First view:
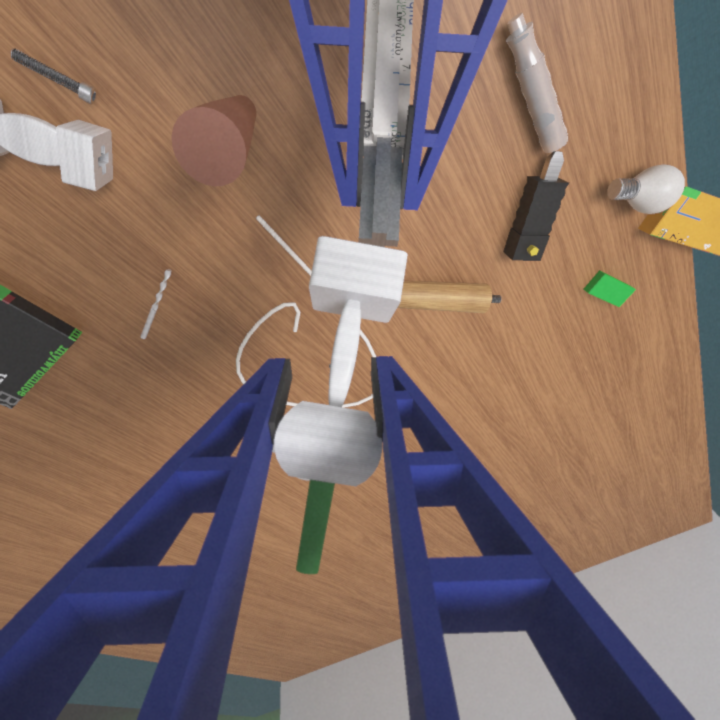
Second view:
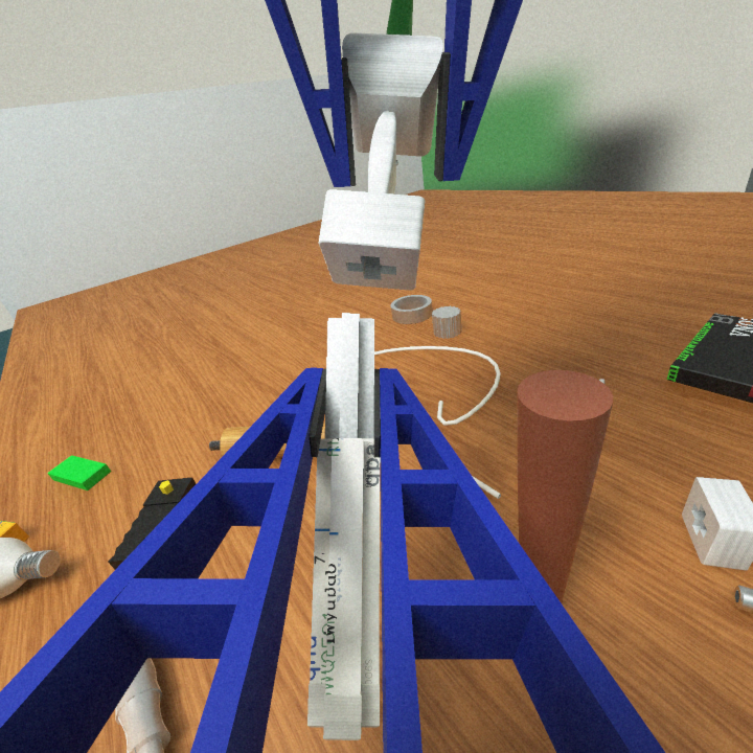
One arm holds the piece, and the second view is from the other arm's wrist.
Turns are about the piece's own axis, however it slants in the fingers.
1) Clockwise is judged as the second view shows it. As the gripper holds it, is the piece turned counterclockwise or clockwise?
Counterclockwise

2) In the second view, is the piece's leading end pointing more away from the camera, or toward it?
Toward
